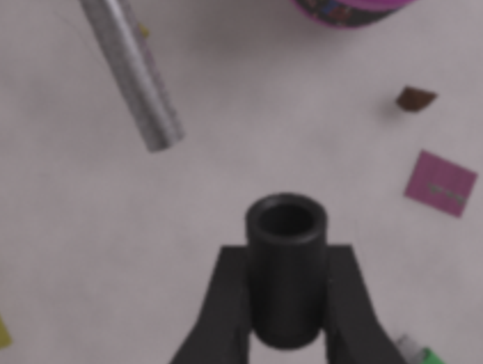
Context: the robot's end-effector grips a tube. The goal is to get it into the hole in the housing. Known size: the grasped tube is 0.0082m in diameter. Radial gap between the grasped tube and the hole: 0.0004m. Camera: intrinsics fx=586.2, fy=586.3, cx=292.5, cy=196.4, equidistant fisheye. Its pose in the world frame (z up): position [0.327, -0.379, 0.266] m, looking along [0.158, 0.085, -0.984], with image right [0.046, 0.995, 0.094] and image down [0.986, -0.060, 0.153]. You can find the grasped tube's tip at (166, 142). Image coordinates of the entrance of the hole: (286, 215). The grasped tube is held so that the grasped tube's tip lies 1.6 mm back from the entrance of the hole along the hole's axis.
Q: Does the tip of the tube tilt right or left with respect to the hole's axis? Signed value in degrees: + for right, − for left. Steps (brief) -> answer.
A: Tip at (166, 142)
20 mm back along its center line: (124, 49)
If it were straight, that would be at (155, 46)
The difference has a component of 33.5 px left
At about 5.42 px/mm, that's 33.5 / 5.42 = 6.2 mm
Its back end leans asin(6.2 / 20) = 18° that way, so its tip points right
Answer: 18
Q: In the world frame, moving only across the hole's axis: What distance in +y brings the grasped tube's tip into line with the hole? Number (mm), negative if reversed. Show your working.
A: Move right ≈ 20.1 mm, along [-0.02, 1.00, -0.04]
Move away from the camera ≈ -24.3 mm, along [-0.45, -0.04, -0.89]
y: 20.1 × 1.0 + -24.3 × -0.04 = 21.1 mm
Answer: 21.1
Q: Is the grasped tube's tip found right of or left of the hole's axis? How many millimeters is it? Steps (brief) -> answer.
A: Tip at (166, 142), hole at (286, 215)
Gap along the axis ≈ 1.6 mm
Pushed straight in, it lands at (167, 149)
Its miss has a component of 112.0 px left
Scale that way ≈ 5.58 px/mm
Offset = 112.0 / 5.58 = 20.1 mm
Answer: Left, 20.1 mm
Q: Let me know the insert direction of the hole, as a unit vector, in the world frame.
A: [0.89, 0.00, -0.45]
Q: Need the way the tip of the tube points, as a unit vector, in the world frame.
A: [0.91, 0.32, -0.28]
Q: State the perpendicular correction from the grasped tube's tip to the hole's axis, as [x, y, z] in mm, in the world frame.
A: [10.5, 21.1, 20.9]
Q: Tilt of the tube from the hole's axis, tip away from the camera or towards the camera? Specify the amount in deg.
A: Towards, 10°
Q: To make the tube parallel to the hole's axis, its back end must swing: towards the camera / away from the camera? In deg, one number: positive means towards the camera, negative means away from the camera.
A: 10
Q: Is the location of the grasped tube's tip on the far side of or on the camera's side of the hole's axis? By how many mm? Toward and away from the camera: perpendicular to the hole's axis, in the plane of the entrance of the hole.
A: Far side, 24.3 mm
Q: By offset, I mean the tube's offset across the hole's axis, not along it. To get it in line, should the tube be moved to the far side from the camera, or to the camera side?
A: To the camera side, 24.3 mm.
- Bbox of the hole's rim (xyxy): [258, 199, 313, 232]
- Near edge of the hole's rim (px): (290, 232)
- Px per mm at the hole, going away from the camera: 3.8
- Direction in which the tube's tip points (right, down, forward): [0.33, 0.83, 0.45]
